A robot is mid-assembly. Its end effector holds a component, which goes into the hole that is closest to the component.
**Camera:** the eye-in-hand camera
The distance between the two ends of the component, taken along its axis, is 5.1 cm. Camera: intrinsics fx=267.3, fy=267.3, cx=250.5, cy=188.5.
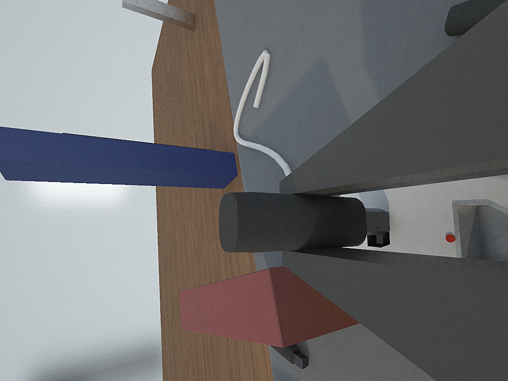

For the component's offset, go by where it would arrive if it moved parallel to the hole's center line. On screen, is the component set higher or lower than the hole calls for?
higher
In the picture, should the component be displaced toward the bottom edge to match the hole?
Yes
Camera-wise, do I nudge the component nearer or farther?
farther
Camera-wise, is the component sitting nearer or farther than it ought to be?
nearer
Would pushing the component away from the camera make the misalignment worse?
No
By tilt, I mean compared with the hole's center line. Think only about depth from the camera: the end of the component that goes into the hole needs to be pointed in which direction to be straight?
Away from the camera
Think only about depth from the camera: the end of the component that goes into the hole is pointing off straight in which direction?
Toward the camera
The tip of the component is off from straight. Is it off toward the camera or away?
toward
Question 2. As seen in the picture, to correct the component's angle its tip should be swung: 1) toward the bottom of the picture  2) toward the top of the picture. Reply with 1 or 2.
2
